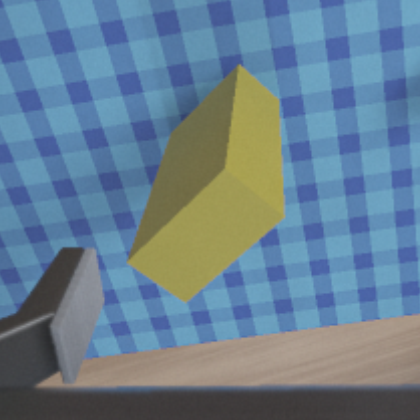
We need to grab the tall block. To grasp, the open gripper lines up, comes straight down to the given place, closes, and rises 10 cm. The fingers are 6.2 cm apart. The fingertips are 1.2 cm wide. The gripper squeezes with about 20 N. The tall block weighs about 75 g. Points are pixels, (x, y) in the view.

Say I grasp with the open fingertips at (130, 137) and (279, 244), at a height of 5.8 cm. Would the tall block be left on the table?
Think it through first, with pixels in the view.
Way in: clear.
The fingers overlap it by 2.9 cm from their tips.
Width at the pads: 2.2 cm
Once gripped, the pads press on it head-on.
Weight: about 75 g
Center of mass: (215, 167), 0.2 cm horizontally from the middle of where it's gripped
The pads can hold that.
Answer: No.
